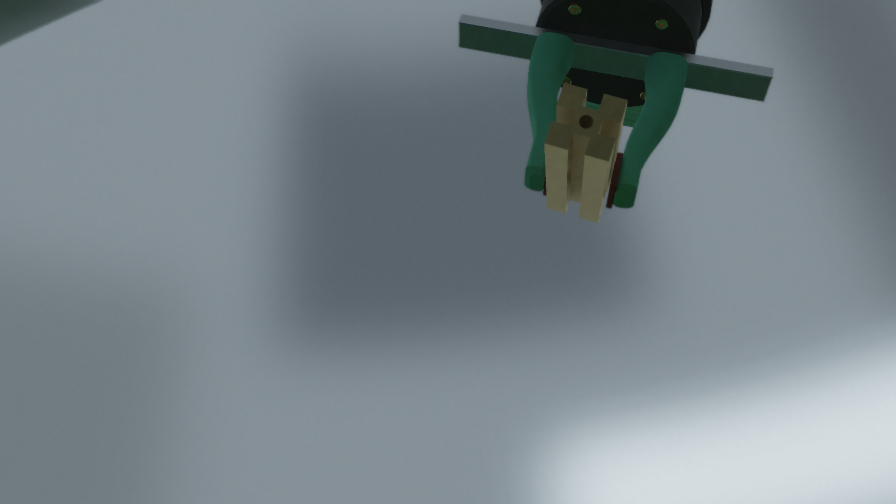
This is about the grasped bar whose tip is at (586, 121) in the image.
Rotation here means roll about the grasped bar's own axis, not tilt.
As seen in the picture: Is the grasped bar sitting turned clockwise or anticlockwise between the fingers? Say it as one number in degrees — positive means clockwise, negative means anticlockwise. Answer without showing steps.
5
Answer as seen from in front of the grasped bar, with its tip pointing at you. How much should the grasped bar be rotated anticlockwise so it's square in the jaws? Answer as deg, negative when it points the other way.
5
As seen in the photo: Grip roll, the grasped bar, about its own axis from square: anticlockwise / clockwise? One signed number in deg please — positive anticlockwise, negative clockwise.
-5
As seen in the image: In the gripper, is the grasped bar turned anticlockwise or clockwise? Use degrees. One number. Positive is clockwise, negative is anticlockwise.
5
